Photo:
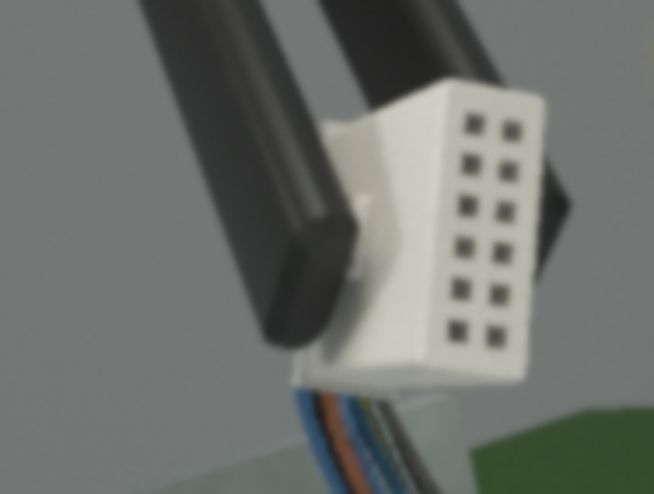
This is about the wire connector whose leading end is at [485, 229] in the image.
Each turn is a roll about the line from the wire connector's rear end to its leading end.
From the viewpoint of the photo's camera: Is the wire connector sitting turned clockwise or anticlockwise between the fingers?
Clockwise
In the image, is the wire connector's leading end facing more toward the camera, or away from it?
Toward
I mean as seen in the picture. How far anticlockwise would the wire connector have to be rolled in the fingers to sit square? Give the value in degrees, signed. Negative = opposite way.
13.8
